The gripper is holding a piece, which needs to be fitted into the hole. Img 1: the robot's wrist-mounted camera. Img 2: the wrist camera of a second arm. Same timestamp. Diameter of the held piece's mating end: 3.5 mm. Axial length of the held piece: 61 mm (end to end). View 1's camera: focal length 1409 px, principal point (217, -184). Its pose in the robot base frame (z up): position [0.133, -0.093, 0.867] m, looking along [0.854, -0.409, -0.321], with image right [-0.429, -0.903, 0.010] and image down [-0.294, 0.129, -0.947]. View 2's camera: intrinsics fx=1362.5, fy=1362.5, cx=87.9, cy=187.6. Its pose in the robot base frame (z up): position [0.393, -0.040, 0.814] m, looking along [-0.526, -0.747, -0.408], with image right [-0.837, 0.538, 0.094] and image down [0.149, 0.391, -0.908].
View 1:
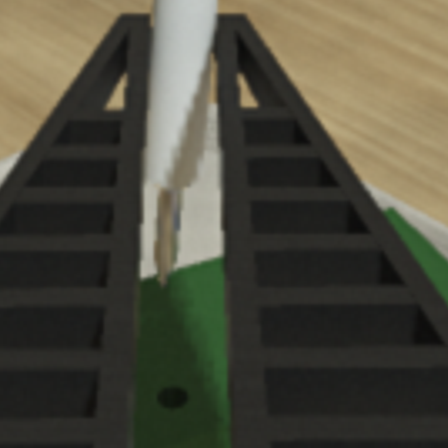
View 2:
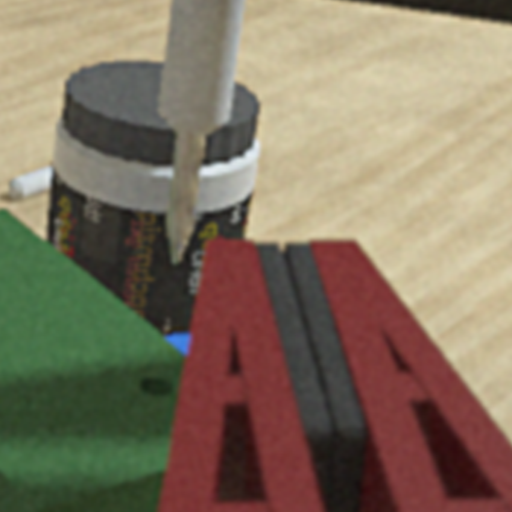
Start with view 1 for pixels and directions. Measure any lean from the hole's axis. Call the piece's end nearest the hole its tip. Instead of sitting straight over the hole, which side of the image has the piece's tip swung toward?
Left
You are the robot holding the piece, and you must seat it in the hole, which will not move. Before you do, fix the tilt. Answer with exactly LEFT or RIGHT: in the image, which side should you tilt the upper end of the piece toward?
LEFT
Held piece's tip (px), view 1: (163, 287)
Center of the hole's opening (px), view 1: (172, 397)
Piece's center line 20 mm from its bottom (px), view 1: (172, 170)
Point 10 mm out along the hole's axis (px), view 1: (172, 342)
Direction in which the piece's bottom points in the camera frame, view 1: [-0.08, 0.94, 0.33]
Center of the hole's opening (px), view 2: (156, 386)
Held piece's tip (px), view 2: (175, 262)
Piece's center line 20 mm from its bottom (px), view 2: (193, 113)
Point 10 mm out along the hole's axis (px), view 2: (165, 322)
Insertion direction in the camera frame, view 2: [-0.09, 0.91, 0.41]
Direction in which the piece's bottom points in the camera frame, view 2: [-0.09, 0.93, 0.35]
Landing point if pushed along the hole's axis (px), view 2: (157, 392)
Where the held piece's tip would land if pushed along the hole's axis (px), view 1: (163, 397)
